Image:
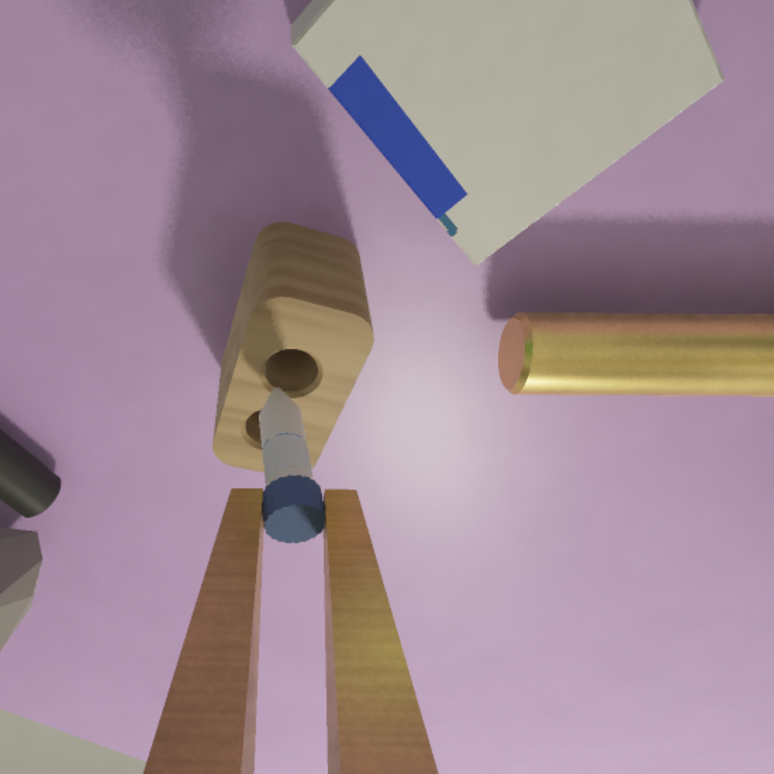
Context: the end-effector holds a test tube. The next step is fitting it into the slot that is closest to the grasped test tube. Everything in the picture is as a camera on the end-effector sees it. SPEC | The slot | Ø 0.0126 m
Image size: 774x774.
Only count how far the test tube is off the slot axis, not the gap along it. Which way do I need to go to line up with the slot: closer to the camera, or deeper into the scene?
Closer to the camera.
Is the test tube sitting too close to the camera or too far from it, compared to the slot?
Too far
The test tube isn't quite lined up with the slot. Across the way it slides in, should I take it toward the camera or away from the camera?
toward
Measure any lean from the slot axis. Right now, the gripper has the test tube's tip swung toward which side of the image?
Left
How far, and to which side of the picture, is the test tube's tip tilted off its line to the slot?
5° to the left
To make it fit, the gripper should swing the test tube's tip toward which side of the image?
Right
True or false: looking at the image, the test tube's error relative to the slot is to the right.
False
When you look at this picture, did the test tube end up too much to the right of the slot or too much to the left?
left
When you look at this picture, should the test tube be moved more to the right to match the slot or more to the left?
right
